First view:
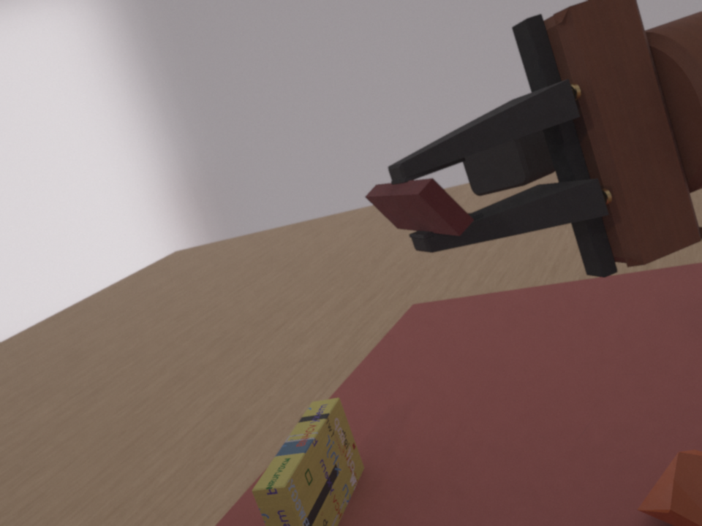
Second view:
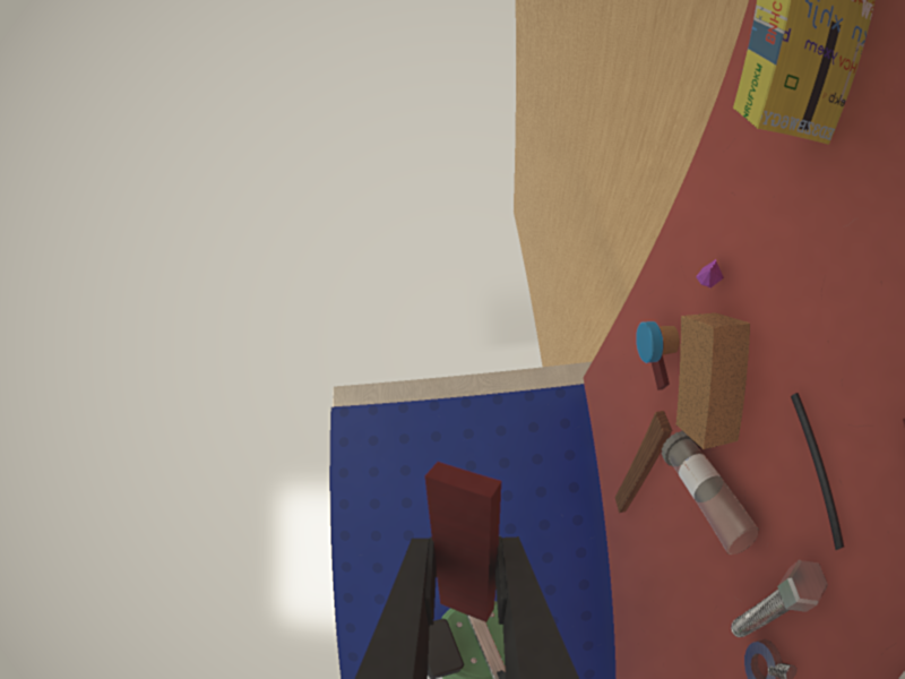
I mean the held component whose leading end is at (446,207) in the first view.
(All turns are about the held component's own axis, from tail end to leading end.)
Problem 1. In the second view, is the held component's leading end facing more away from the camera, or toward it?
away

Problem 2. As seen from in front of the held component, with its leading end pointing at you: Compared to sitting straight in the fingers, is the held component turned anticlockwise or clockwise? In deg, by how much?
anticlockwise, 27°

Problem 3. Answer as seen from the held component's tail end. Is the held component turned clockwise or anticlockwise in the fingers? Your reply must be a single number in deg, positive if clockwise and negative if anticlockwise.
+27
